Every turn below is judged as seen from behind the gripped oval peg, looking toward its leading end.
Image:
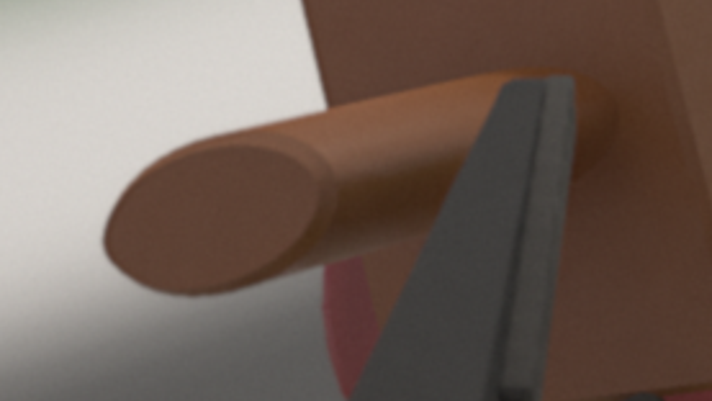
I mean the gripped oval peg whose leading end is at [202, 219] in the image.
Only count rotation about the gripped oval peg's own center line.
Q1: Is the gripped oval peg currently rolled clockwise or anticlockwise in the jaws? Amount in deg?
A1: 17° anticlockwise
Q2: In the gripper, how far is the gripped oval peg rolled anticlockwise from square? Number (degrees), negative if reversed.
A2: 17
